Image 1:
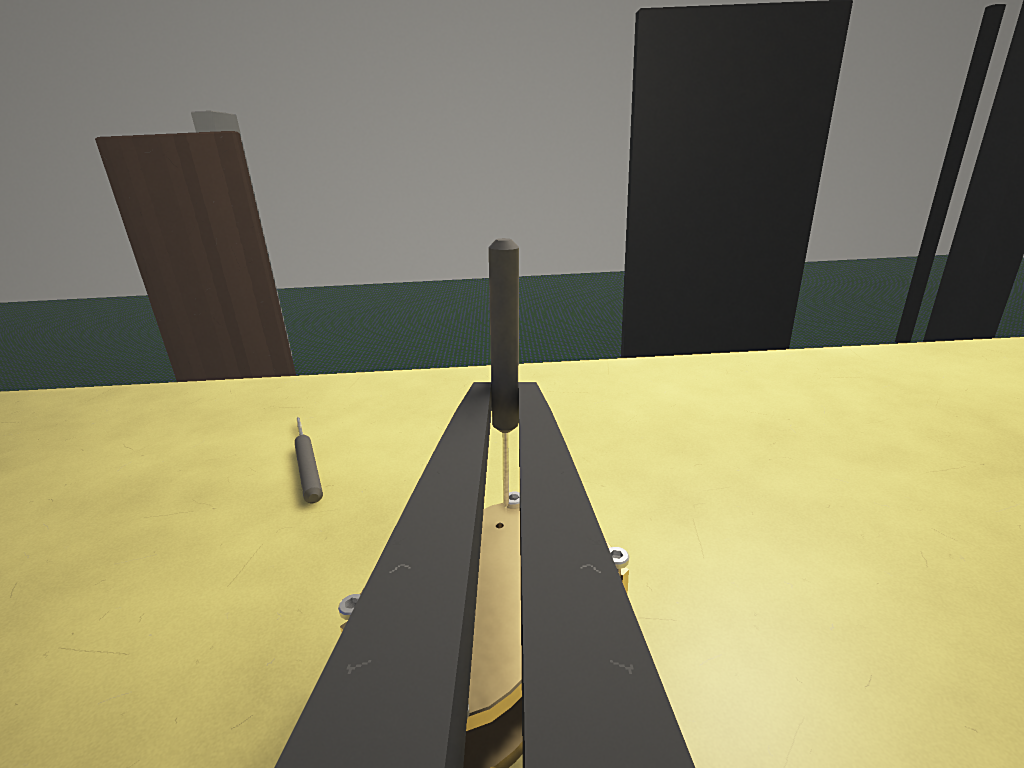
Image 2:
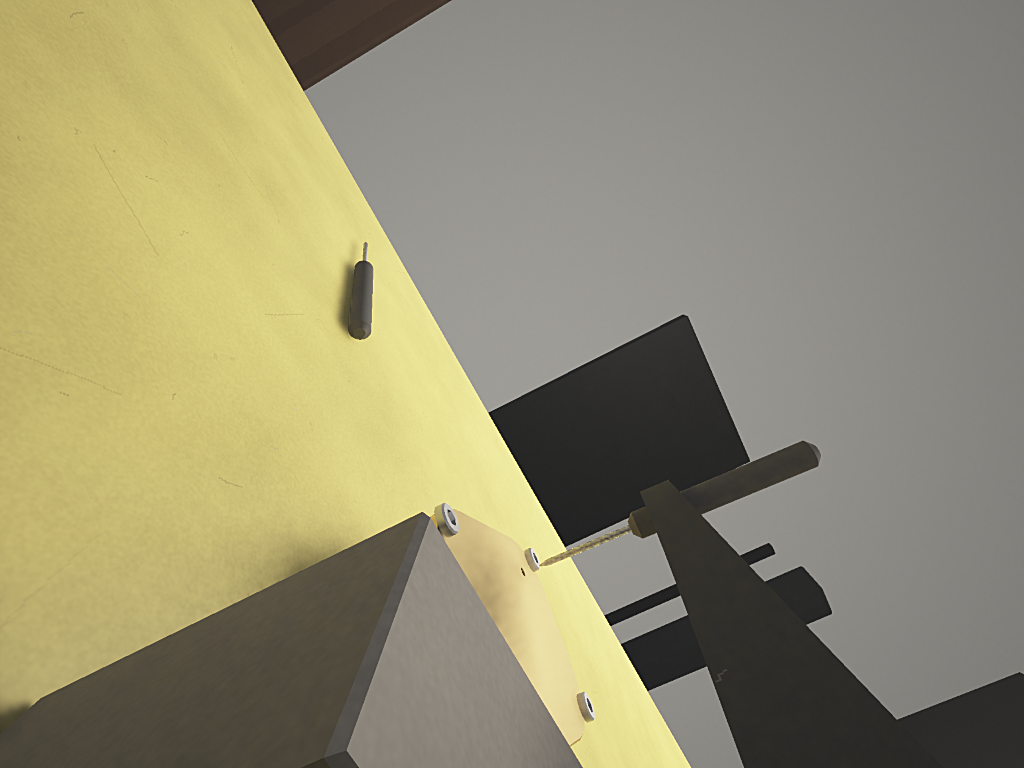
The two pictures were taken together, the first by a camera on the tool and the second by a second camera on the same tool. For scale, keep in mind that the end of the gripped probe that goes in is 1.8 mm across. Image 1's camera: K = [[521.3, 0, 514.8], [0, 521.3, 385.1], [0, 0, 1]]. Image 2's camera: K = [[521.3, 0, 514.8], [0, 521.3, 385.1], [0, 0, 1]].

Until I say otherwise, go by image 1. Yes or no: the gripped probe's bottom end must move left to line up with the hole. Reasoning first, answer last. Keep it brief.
Leading end at [506, 508], hole at [499, 525]
Gap along the axis ≈ 3.8 mm
Pushed straight in, it lands at [506, 519]
Its miss has a component of 7.5 px right
Scale that way ≈ 3.29 px/mm
Offset = 7.5 / 3.29 = 2.3 mm
So: yes
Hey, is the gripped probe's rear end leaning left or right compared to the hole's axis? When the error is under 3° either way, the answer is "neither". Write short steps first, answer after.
Leading end at [506, 508]
50 mm back along its center line: [504, 355]
If it were straight, that would be at [496, 355]
The difference has a component of 8.0 px right
At about 3.78 px/mm, that's 8.0 / 3.78 = 2.1 mm
Its rear end leans asin(2.1 / 50) = 2° that way, so its leading end points left
So: neither
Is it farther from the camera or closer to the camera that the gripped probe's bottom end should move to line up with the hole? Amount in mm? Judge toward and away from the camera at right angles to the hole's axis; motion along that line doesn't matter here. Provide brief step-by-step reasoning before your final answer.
Image 1: leading end at [506, 508], hole at [499, 525]
Image 2: leading end at [538, 566], hole at [523, 572]
Let g be the gap along the axis, d the offset away from image 1's camera, and s the offset to the right in image 1
s ≈ 2.3 mm
In image 1 it looks 4.7 mm out along the axis: 0.78 g + 0.63 d - 0.01 s = 4.7
In image 2 it looks 4.6 mm out along the axis: 0.97 g + 0.2 d + 0.14 s = 4.6
Solving: g = 3.8 mm, d = 2.7 mm
So: 2.7 mm closer
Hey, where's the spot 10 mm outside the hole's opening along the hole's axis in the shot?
[497, 498]
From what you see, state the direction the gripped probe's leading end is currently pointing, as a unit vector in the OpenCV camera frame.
[0.00, 0.91, 0.41]
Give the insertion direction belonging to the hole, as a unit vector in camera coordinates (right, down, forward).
[0.04, 0.91, 0.41]
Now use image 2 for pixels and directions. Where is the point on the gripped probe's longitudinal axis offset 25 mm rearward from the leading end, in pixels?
[622, 531]
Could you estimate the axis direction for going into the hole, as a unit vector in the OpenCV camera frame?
[-0.89, 0.45, 0.12]
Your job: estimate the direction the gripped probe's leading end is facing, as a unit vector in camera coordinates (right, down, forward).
[-0.90, 0.41, 0.11]
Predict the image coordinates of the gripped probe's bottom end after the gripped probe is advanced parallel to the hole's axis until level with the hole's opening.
[526, 571]
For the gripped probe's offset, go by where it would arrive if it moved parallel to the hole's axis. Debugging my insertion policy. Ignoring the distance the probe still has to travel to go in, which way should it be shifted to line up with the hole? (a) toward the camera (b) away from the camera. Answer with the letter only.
a
